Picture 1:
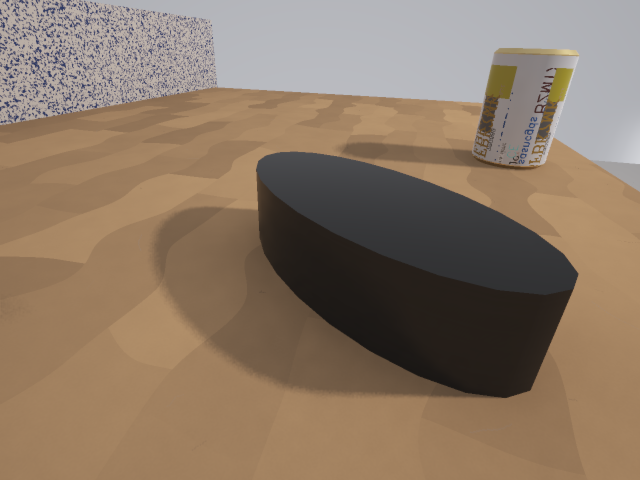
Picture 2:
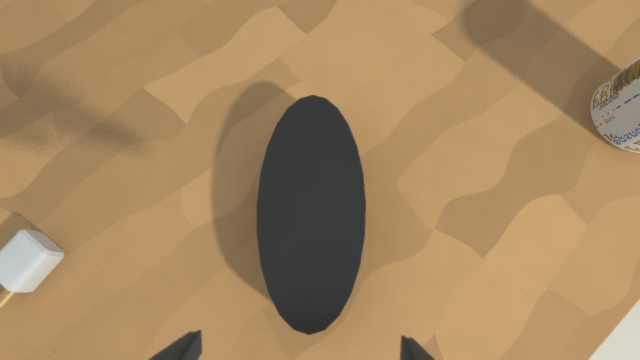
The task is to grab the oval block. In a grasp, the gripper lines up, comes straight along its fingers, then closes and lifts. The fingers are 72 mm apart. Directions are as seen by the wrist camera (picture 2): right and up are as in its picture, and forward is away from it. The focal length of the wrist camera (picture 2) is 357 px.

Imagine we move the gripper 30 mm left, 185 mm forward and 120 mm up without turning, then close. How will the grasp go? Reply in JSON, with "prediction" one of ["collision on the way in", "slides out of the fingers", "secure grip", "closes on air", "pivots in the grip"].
{"prediction": "collision on the way in"}

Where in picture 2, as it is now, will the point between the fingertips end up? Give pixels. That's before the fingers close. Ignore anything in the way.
(277, 111)

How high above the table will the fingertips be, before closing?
19 mm

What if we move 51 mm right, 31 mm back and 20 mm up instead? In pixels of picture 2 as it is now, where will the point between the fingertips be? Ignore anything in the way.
(480, 323)
